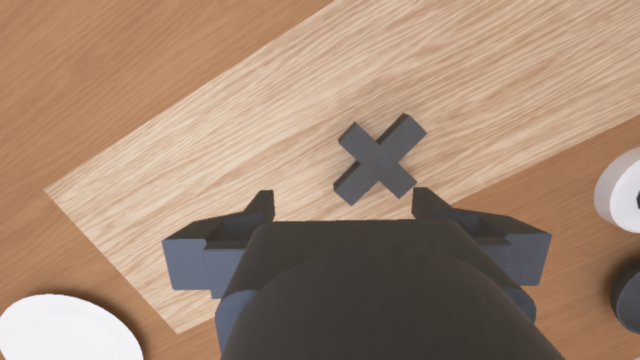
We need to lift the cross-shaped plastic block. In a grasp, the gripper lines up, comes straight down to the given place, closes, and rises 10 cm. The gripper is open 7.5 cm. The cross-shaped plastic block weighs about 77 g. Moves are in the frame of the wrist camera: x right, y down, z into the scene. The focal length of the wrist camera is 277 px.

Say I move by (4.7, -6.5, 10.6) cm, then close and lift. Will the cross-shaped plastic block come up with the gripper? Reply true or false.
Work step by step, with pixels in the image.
Open fingertips: (343, 123) and (424, 121)
Their height above the table: 1.4 cm
Way in: clear.
The fingers overlap it by 0.8 cm from their tips.
They meet a corner or a slope.
That's too steep for friction to hold.
Answer: false
